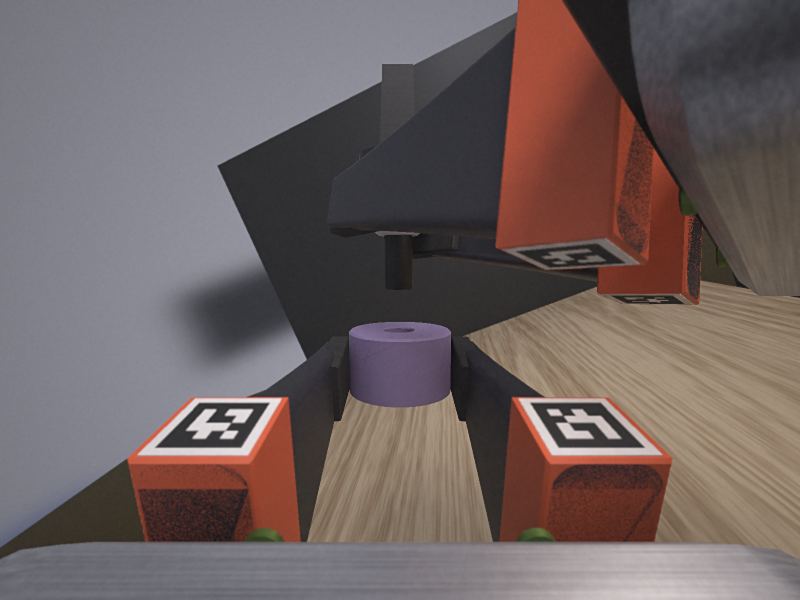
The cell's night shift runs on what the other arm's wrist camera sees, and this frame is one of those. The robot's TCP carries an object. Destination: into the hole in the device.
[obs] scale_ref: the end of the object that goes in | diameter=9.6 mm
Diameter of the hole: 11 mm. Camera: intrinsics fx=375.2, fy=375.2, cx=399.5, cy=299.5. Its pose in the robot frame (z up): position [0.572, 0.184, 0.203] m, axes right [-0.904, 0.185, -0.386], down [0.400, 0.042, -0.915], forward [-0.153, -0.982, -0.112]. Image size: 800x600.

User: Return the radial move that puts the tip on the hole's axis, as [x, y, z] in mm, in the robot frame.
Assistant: [-0.7, -3.2, -0.1]
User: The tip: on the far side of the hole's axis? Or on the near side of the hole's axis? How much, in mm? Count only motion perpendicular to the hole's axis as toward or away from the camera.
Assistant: Near side, 3 mm
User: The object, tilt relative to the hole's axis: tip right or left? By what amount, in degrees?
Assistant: Right, 0.2 degrees
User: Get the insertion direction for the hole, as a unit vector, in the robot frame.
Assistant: [0.38, -0.05, -0.92]
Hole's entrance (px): [398, 329]
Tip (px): [398, 288]
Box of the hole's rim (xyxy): [383, 327, 413, 332]
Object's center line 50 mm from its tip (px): [397, 139]
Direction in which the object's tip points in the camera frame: [0.00, 1.00, 0.10]
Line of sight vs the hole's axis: 79.8 degrees
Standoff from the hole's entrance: 15 mm
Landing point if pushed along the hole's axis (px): [398, 331]
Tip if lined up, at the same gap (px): [398, 288]
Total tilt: 0.2 degrees
